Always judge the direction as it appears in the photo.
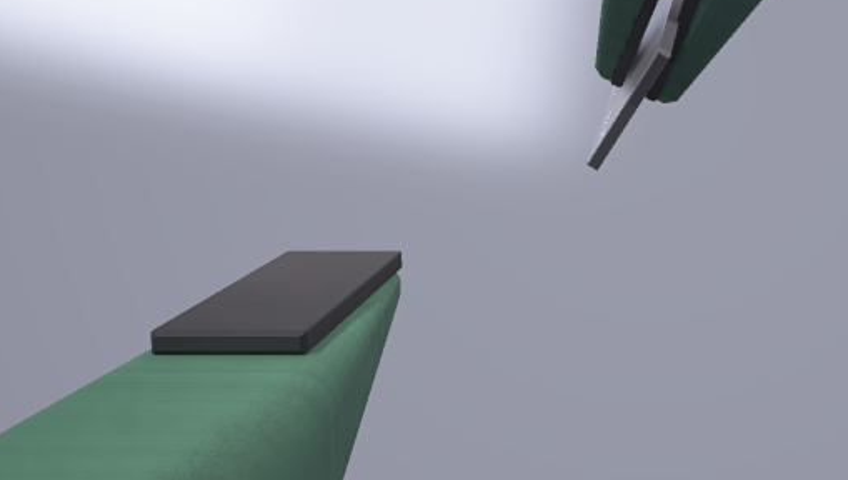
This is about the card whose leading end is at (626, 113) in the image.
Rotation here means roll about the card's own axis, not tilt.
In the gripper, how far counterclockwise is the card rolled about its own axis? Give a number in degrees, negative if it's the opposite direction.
-8
